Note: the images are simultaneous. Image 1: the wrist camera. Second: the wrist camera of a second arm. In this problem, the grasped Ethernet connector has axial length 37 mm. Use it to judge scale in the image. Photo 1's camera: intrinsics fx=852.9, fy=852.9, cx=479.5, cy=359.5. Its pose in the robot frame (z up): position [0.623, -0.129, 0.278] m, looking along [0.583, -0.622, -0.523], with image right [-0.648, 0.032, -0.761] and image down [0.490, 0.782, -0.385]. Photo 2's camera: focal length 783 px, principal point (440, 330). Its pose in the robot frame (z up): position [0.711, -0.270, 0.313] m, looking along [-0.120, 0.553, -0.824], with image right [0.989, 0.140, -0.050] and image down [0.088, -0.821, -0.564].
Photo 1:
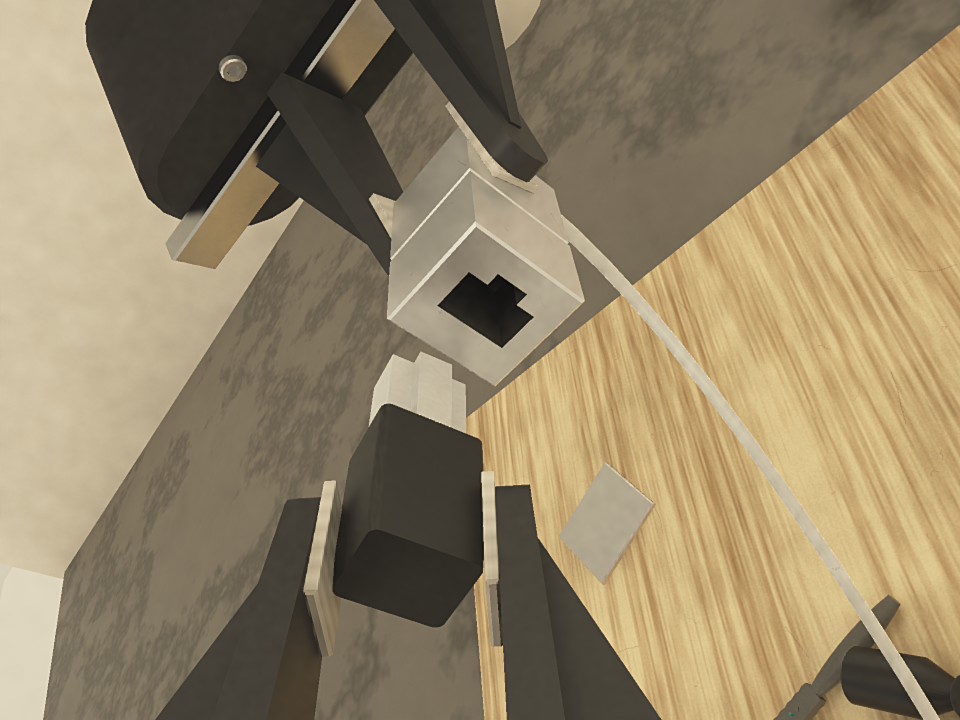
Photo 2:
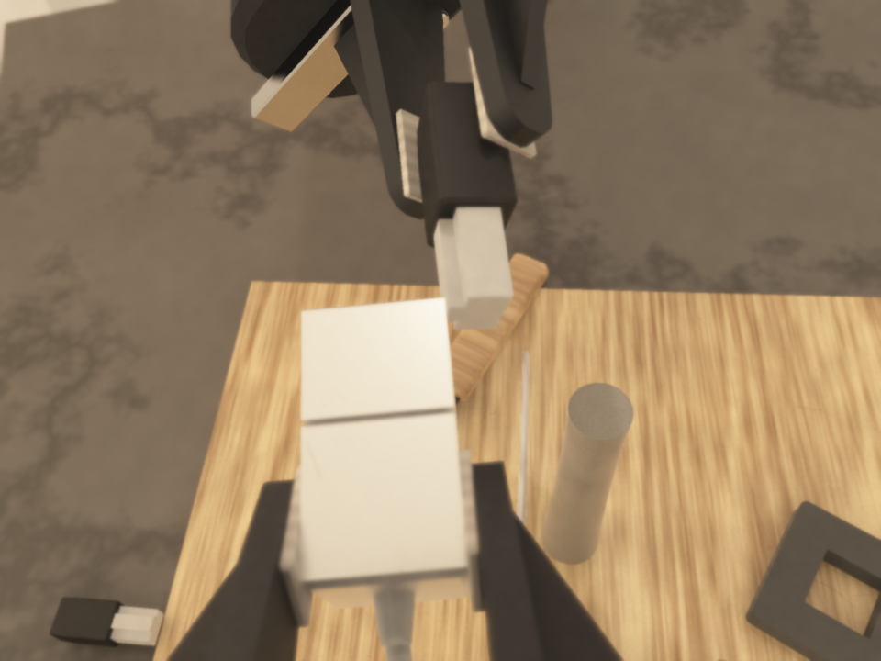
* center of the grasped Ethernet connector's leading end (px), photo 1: (419, 385)
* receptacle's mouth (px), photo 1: (486, 311)
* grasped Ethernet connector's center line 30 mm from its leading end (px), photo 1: (410, 533)
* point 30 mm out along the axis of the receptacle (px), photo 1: (502, 460)
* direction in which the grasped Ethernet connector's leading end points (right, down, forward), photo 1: [-0.02, -0.55, 0.83]
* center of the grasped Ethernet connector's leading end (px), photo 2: (482, 314)
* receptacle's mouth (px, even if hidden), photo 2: (382, 334)
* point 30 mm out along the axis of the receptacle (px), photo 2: (374, 170)
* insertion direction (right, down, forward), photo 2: [0.07, 0.89, -0.44]
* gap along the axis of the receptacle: 1.7 mm
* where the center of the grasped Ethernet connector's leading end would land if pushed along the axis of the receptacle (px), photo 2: (484, 324)
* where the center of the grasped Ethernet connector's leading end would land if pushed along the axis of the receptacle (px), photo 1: (419, 378)

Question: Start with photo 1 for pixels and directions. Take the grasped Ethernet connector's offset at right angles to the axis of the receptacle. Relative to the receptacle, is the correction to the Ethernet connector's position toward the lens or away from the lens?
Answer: Toward the lens

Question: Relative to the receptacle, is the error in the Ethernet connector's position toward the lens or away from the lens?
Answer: Away from the lens

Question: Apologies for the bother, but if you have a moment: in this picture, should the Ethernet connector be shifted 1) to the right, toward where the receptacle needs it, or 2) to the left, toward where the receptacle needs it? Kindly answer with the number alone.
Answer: 1

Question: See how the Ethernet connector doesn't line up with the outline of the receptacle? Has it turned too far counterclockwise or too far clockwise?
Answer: counterclockwise

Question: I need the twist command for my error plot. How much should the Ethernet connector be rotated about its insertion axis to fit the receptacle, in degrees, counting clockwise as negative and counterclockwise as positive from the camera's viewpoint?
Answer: -12°

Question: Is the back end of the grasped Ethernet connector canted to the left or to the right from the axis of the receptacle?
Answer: left

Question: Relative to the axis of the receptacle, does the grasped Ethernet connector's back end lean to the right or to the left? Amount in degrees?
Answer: left, 2 deg

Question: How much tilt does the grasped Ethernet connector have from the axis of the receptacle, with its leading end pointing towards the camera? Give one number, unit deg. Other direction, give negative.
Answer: -3

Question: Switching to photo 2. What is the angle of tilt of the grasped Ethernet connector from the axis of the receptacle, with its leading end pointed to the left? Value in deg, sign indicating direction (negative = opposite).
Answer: -2
